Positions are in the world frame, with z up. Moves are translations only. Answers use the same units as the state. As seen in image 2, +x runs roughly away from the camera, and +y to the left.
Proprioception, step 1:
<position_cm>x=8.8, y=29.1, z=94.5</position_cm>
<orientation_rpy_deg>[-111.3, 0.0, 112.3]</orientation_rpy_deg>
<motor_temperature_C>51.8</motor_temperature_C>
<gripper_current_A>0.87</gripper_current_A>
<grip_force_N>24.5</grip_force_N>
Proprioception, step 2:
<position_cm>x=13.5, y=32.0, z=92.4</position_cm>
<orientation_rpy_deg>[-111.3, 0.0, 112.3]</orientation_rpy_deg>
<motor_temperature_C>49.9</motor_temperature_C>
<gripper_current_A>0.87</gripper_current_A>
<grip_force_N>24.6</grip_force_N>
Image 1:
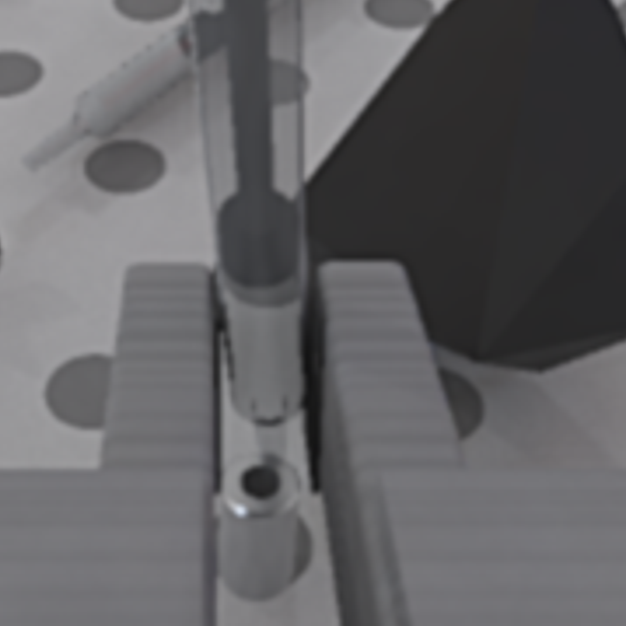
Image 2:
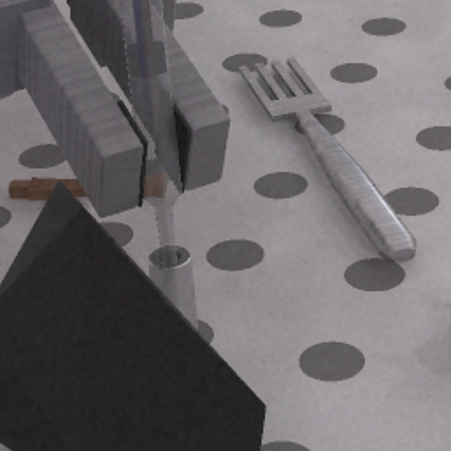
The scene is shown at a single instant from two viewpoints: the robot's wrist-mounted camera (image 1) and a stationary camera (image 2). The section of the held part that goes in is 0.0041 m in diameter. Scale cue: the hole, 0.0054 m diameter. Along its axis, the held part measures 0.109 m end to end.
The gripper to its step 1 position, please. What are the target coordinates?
x=8.8, y=29.1, z=94.5
